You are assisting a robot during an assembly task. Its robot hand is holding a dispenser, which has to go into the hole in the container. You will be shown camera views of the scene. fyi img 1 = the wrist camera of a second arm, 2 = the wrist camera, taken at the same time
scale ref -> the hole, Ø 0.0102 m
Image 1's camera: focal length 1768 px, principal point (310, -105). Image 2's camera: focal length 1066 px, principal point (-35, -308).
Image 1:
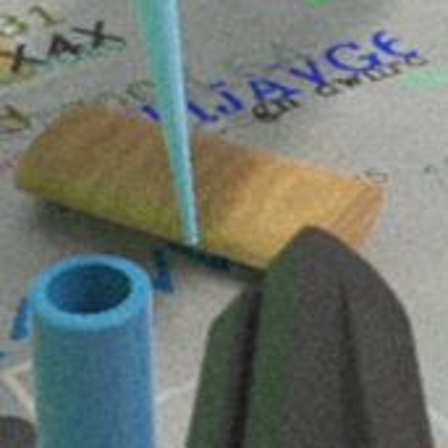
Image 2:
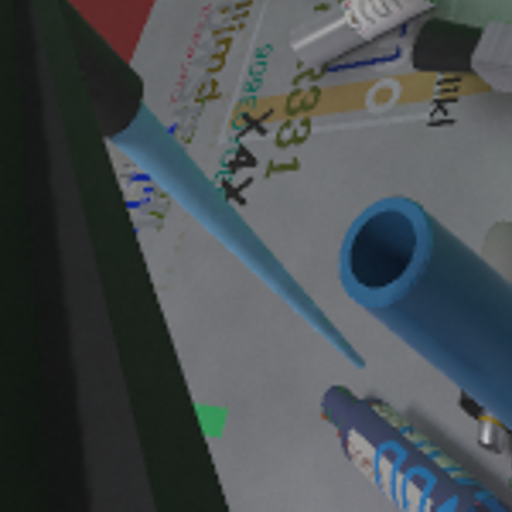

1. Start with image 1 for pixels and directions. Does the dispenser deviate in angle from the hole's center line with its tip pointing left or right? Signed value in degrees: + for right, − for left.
6.0

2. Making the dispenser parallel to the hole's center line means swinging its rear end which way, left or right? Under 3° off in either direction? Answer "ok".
right

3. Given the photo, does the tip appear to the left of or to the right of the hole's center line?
right

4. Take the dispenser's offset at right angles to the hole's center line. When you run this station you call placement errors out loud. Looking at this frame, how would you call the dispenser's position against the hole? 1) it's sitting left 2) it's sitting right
2

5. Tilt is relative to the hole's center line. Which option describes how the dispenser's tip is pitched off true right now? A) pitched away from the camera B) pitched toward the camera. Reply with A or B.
B

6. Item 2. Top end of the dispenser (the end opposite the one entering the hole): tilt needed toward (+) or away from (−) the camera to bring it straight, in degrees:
2.1°

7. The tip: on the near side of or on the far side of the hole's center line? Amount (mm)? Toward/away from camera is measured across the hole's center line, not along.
far side, 7.5 mm

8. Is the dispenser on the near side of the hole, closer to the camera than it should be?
No

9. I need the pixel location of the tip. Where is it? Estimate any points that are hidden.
(191, 241)

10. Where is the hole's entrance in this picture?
(89, 288)

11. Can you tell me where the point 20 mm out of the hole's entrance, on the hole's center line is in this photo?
(81, 140)

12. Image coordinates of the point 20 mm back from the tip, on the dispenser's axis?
(169, 96)

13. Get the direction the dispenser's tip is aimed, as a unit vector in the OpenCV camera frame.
[0.10, 0.92, 0.37]

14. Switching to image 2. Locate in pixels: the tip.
(360, 364)

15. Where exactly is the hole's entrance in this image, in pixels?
(382, 248)

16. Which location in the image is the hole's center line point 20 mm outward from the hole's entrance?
(270, 153)

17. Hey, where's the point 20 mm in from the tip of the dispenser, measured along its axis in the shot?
(253, 252)

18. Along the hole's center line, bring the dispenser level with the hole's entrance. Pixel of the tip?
(364, 367)

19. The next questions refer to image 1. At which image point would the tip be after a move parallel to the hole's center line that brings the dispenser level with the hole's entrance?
(191, 245)
